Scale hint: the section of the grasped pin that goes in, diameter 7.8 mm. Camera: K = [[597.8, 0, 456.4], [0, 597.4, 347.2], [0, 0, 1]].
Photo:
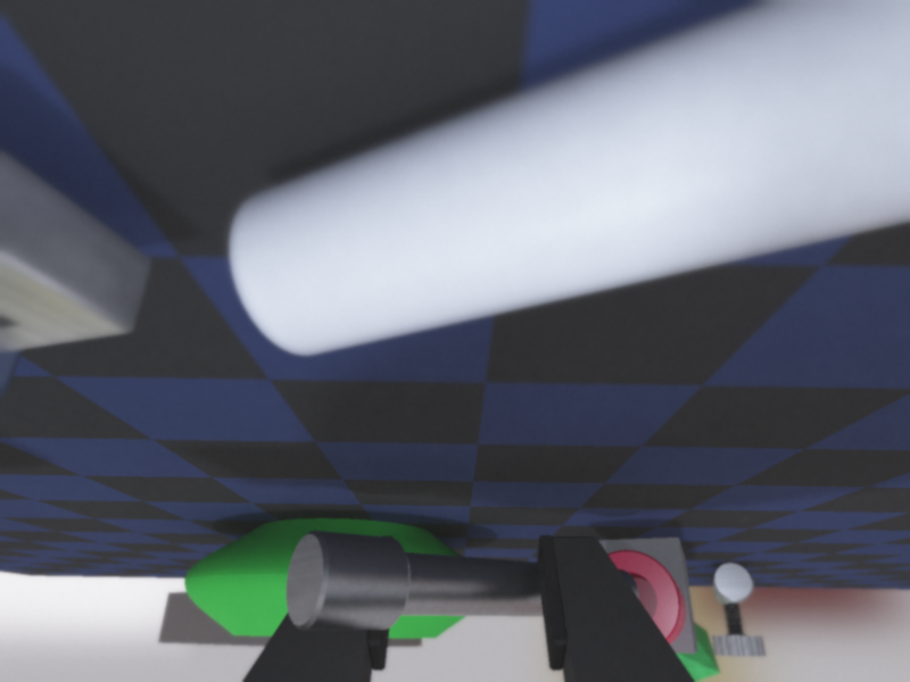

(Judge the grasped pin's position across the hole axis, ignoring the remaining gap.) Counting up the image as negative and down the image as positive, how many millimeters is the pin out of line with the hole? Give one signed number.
-1 mm

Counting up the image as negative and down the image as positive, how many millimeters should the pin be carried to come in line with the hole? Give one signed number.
+1 mm

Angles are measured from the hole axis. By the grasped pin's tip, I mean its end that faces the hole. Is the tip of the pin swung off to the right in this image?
Yes.
